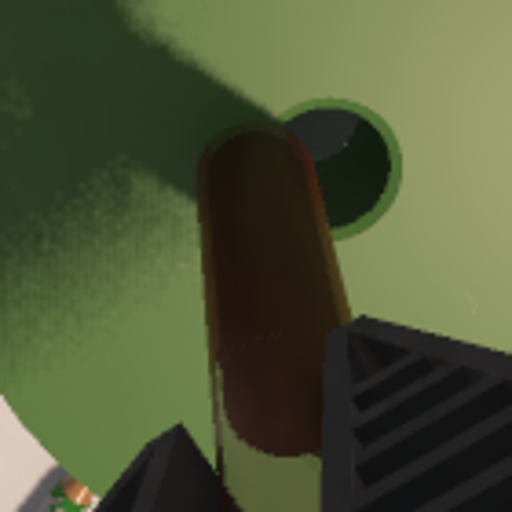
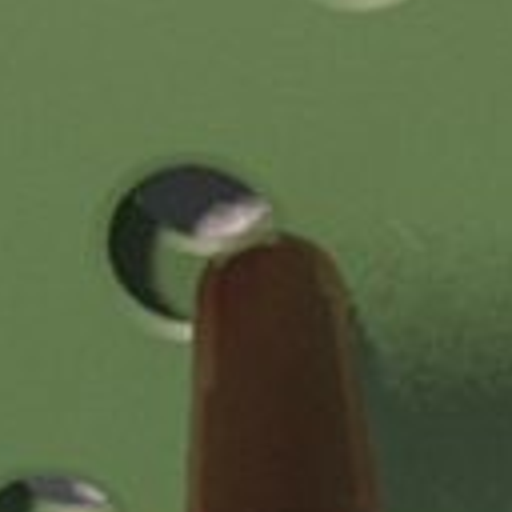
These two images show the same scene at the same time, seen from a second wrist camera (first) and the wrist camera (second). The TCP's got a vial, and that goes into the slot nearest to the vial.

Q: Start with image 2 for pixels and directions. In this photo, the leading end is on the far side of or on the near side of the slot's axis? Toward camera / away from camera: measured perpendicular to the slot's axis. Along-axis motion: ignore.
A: Far side

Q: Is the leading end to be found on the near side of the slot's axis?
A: No

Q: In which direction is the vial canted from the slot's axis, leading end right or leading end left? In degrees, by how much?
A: Left, 2 deg

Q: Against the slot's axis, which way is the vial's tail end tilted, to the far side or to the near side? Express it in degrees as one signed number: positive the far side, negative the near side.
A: -1

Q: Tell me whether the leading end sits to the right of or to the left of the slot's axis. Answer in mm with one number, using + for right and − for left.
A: +9.3
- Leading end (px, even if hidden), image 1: (254, 174)
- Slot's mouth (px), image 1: (326, 171)
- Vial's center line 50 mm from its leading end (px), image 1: (282, 345)
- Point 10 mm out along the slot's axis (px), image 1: (336, 197)
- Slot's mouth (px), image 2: (191, 248)
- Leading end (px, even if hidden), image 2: (270, 298)
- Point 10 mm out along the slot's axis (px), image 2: (186, 281)
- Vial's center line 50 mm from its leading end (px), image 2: (281, 506)
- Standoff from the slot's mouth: 0.5 mm
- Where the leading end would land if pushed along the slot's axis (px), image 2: (270, 296)
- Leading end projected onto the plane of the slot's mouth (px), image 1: (254, 173)
